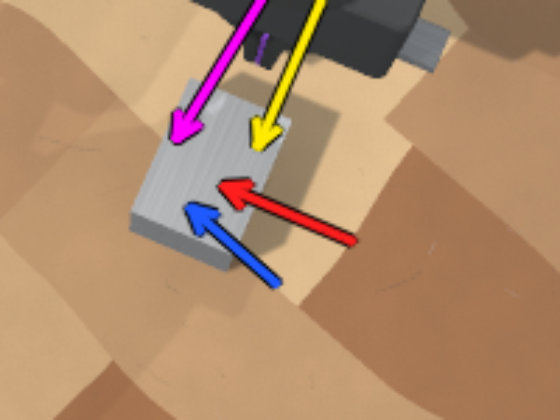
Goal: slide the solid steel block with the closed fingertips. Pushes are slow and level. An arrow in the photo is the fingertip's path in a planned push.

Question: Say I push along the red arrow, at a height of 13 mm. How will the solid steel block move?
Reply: It slides along with almost no turn.
